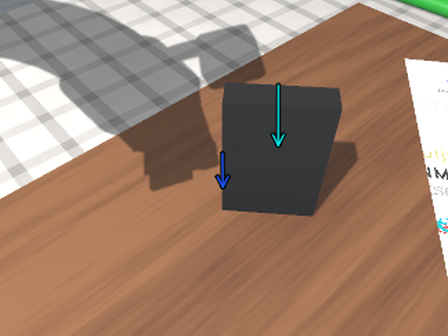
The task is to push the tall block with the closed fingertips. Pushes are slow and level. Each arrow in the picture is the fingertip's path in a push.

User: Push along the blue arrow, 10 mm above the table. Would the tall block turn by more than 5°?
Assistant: Yes.

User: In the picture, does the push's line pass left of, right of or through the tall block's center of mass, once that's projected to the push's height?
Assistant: Left of it

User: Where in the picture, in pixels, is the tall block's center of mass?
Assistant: [273, 156]

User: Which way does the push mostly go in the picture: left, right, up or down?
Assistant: down

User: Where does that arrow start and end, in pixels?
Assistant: From [222, 152] to [222, 187]
